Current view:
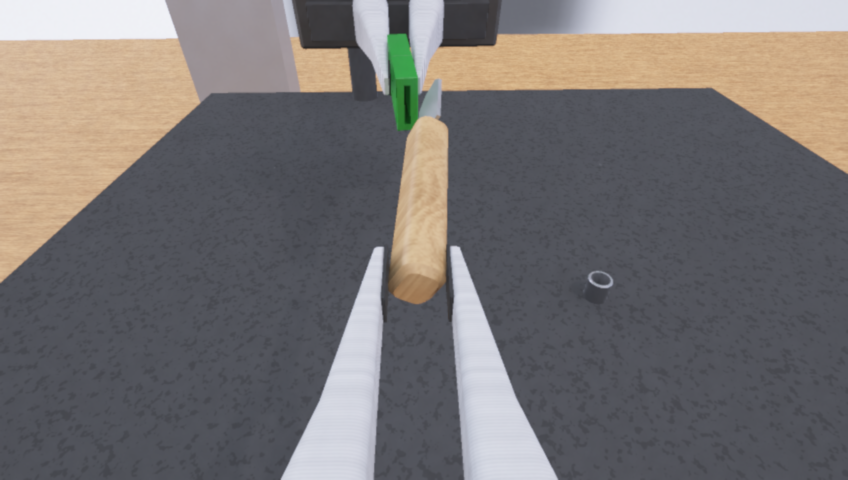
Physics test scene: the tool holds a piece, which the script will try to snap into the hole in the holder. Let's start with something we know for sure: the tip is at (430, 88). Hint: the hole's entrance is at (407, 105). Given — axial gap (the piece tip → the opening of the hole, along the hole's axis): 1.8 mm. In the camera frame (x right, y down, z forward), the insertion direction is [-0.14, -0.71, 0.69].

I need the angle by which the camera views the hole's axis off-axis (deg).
29 deg
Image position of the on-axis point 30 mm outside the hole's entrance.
(414, 139)
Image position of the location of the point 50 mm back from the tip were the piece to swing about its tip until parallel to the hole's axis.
(449, 147)
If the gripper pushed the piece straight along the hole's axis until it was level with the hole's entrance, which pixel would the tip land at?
(430, 86)
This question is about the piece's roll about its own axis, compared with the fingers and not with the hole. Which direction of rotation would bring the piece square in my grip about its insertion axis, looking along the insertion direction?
Counterclockwise
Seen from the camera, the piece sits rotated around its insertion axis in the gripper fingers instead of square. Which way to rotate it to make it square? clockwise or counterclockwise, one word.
counterclockwise
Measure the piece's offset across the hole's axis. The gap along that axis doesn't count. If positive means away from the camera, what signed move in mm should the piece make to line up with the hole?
+6 mm
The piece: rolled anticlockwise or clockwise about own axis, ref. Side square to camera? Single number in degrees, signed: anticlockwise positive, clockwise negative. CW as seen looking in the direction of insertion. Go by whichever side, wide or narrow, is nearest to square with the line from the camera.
-25
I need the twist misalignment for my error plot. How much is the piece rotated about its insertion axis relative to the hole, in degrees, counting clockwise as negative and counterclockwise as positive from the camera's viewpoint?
-27°
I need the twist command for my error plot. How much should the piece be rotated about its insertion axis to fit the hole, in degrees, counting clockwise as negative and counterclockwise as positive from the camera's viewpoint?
27°
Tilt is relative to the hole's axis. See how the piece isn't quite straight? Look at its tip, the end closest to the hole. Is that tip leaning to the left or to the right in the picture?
Right
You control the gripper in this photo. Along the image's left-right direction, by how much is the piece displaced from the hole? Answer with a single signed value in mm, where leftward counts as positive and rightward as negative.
-13 mm
